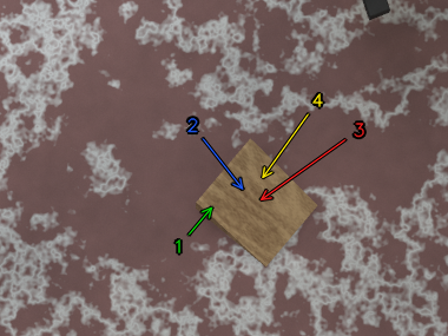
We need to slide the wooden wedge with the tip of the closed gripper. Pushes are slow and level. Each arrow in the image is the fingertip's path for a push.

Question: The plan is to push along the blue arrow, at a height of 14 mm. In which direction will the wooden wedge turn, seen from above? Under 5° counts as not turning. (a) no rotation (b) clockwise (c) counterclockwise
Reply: a
